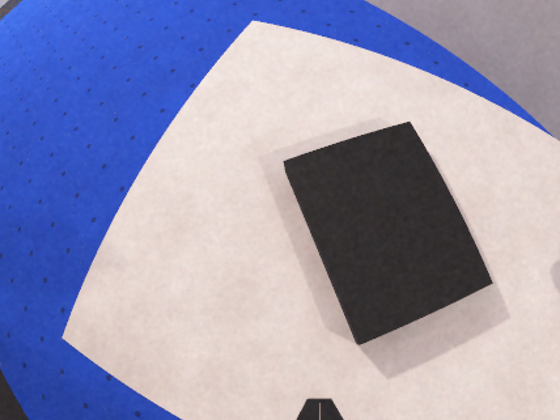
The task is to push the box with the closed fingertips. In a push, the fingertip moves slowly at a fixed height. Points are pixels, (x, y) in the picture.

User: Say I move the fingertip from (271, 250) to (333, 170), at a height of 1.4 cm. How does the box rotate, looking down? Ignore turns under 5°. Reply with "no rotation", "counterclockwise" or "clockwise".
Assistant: clockwise
